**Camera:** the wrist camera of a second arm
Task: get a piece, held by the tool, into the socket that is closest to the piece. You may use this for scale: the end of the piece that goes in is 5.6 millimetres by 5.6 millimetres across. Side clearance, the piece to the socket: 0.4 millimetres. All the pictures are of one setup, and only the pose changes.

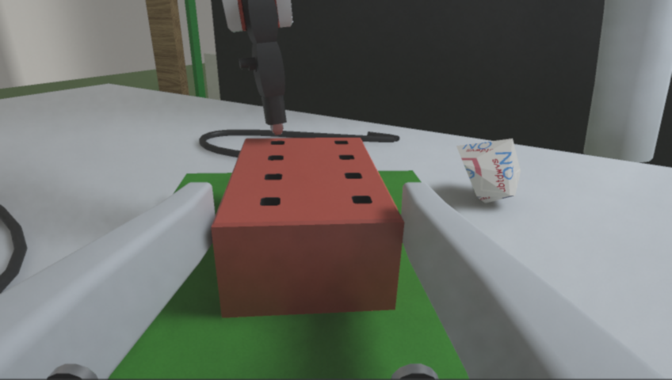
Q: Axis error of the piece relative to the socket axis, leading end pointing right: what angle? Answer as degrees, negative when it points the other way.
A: 6.2
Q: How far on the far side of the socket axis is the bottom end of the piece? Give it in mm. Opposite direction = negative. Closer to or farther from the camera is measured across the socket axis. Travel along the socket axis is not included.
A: 1.7
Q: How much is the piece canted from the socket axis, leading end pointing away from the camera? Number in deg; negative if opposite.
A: -5.8
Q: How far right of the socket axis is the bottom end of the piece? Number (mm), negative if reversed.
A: 0.2
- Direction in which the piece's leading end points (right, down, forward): [0.10, 0.94, 0.33]

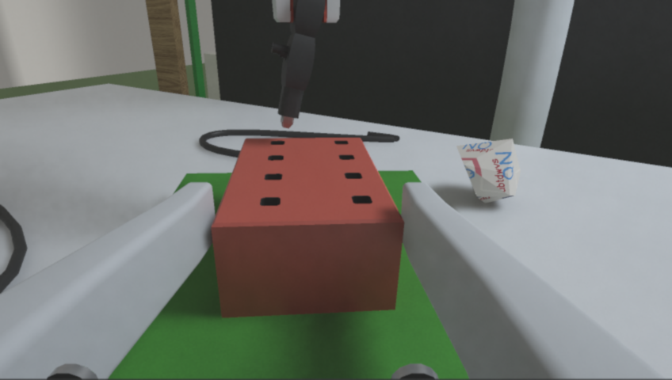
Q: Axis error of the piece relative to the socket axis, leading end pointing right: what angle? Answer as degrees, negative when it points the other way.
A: -12.1
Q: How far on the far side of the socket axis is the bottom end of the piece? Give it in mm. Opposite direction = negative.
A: -1.7
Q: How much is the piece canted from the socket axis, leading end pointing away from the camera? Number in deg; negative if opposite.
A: -8.7
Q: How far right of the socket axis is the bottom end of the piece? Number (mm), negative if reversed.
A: 4.0
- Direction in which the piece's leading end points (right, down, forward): [-0.21, 0.95, 0.23]

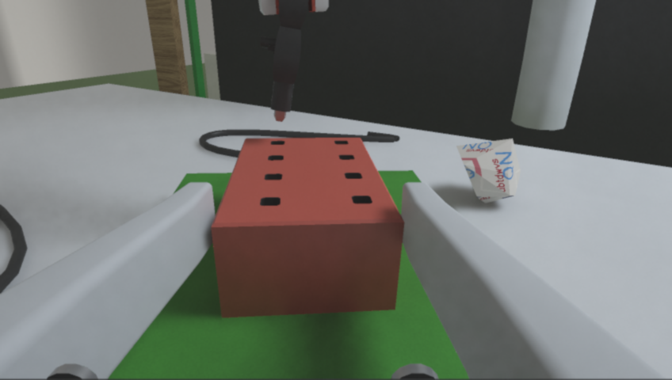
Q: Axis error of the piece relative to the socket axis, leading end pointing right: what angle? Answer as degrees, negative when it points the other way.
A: -8.8
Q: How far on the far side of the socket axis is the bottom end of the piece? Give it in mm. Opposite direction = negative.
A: 1.1
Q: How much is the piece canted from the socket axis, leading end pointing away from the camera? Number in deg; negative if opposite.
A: -2.3
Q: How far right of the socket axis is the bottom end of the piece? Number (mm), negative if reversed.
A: 1.1
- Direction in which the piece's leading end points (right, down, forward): [-0.17, 0.92, 0.35]

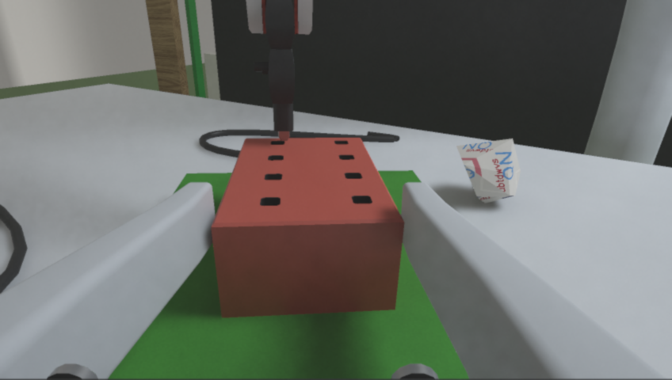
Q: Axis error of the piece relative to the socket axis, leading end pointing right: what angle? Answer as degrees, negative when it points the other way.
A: 0.0
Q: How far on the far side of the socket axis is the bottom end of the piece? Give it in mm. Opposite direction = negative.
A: -1.2
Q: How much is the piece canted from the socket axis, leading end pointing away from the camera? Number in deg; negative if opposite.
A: -2.2
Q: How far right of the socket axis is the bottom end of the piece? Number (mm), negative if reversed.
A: 3.2
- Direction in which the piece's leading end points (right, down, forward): [-0.02, 0.93, 0.37]

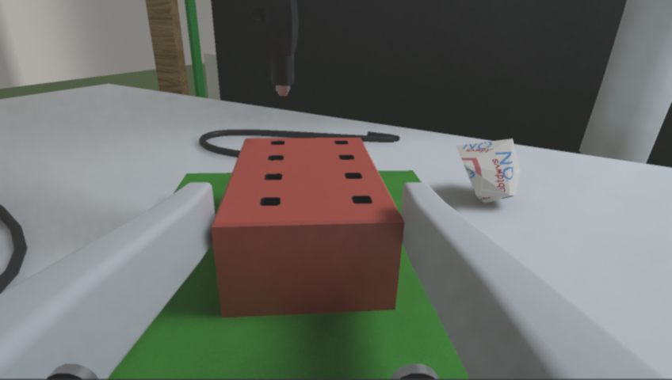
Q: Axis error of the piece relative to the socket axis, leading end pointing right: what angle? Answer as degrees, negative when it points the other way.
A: -0.7
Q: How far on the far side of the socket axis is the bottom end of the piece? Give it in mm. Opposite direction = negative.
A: -1.2
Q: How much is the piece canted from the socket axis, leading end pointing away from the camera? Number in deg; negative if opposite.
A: 4.9
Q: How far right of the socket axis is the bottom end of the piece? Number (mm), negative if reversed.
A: 3.4
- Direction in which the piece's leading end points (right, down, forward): [-0.05, 0.87, 0.48]

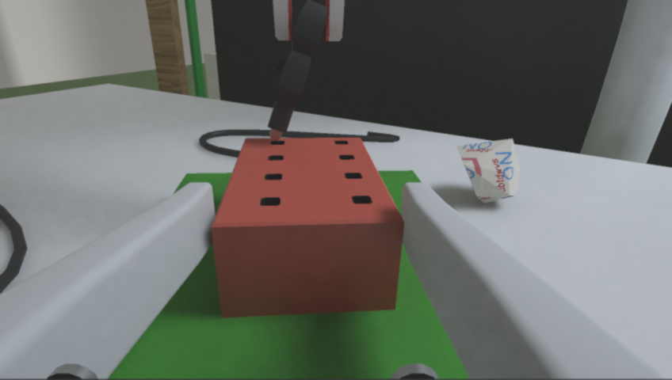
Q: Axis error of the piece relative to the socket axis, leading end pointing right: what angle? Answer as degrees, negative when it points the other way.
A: -19.5
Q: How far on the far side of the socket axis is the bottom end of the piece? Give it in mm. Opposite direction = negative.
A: -1.2
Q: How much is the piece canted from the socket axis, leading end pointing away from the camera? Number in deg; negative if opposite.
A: -6.3
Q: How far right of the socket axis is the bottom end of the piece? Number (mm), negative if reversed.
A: -1.9
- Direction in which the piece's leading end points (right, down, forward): [-0.34, 0.91, 0.24]

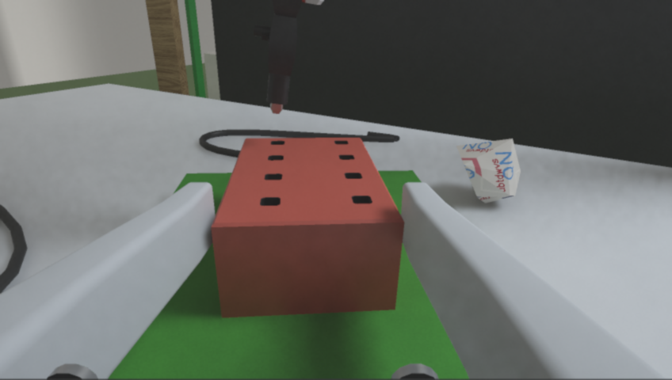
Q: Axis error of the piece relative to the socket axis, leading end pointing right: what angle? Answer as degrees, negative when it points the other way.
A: -7.6
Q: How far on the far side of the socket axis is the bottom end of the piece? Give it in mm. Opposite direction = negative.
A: -4.3
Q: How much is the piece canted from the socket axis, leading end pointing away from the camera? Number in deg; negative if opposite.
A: 3.4
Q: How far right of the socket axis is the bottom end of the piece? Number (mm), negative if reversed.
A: -0.3
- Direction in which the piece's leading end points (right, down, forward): [-0.16, 0.88, 0.44]
